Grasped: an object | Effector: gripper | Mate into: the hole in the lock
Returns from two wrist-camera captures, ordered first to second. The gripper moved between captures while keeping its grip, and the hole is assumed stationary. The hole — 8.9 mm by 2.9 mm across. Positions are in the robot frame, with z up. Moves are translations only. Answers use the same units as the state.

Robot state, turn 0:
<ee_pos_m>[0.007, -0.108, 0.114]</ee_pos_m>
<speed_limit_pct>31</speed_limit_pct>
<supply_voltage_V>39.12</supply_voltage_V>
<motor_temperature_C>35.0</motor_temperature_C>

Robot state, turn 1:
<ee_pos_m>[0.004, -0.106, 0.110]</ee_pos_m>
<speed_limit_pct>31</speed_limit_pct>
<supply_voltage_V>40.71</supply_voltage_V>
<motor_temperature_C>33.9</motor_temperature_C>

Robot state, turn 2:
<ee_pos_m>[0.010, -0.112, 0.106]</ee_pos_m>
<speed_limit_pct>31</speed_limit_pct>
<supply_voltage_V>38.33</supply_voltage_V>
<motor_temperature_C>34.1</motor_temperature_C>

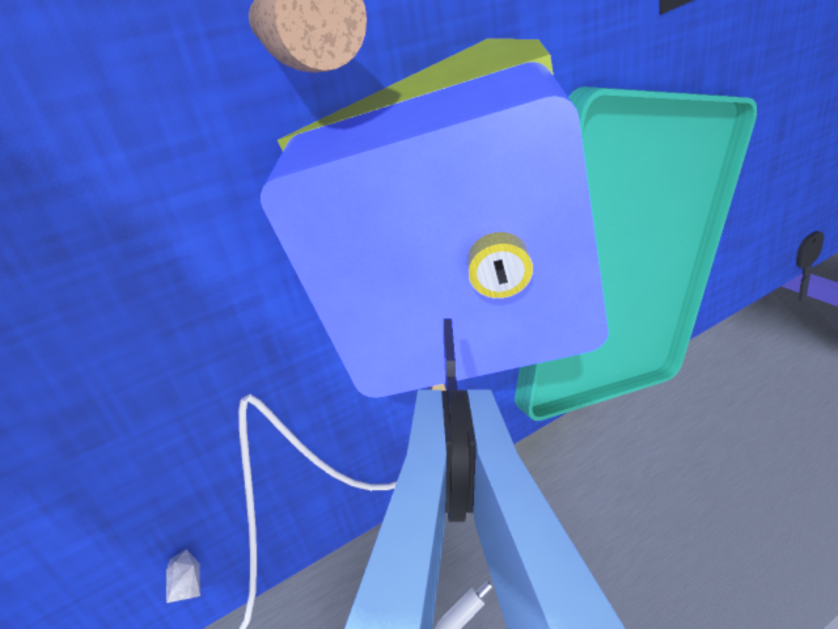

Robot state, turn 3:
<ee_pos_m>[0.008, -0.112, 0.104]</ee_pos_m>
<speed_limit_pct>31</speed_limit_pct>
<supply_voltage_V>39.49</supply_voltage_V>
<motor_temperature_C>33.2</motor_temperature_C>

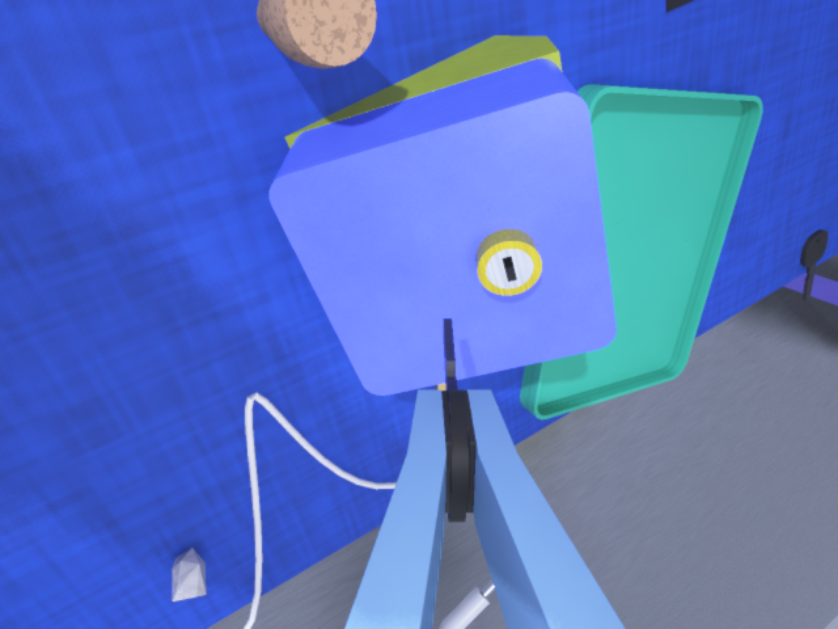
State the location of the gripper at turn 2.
[0.010, -0.112, 0.106]
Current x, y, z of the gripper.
[0.008, -0.112, 0.104]
